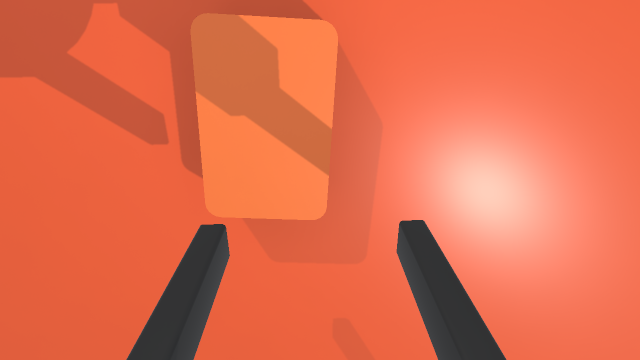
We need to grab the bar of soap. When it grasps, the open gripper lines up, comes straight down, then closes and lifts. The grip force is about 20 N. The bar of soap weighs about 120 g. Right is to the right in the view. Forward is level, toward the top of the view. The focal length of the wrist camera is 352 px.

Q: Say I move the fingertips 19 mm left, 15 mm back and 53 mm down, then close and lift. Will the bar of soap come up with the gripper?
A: No.

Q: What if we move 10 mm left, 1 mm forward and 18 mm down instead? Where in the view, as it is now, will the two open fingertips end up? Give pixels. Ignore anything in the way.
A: (214, 216) and (366, 213)

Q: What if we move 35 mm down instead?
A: (243, 201) and (381, 198)

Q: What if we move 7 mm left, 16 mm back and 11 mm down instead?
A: (221, 256) and (372, 252)

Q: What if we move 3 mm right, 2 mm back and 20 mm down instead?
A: (244, 219) and (393, 216)

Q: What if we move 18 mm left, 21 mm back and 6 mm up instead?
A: (187, 292) and (353, 288)

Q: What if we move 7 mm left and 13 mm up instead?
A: (201, 259) and (385, 255)

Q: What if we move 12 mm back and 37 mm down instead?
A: (246, 220) and (378, 217)
